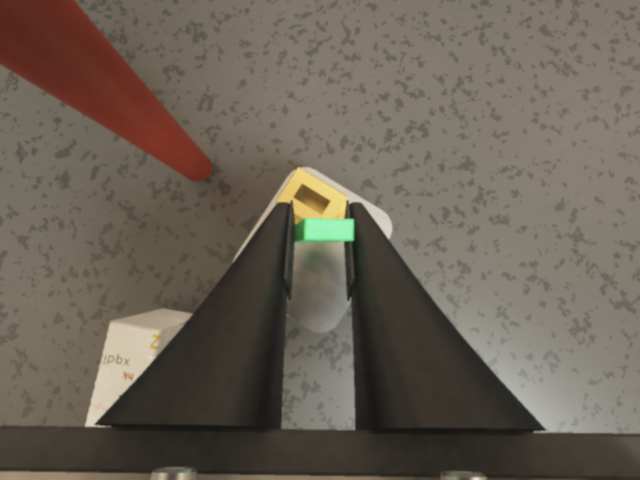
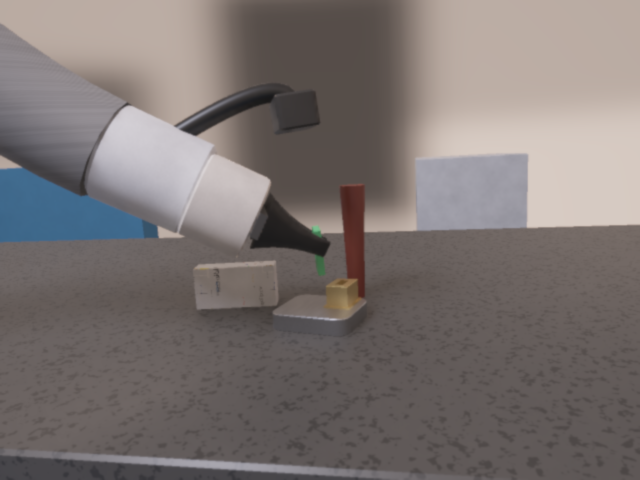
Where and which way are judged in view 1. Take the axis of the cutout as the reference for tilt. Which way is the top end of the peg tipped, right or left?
It's tipped right.

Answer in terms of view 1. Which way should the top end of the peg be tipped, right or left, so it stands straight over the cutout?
It should be tipped left.

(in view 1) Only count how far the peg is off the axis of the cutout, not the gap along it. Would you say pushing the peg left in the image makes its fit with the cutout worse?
Yes

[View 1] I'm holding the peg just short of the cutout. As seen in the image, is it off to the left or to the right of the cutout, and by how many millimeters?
To the left, 1.5 mm

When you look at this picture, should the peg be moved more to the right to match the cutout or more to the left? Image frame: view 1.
right

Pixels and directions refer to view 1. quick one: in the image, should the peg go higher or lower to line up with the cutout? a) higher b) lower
a

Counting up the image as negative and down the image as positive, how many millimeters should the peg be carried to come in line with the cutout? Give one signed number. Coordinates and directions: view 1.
-15.6 mm

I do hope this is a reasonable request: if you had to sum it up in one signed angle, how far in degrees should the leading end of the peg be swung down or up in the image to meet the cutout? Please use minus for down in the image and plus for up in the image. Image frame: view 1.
-4°

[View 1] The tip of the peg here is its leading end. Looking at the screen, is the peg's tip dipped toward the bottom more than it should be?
No

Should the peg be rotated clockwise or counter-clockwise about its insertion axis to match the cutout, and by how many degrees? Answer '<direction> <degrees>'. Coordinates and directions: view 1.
clockwise 32
